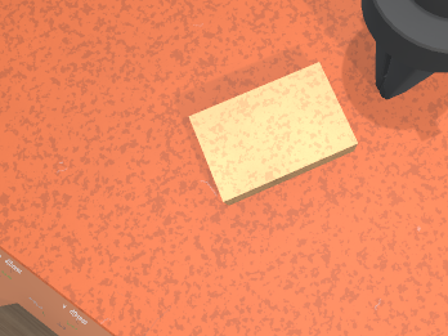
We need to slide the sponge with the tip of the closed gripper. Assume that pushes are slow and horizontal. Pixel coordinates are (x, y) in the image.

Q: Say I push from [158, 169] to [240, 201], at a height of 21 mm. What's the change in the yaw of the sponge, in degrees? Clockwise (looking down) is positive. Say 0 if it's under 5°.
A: -20
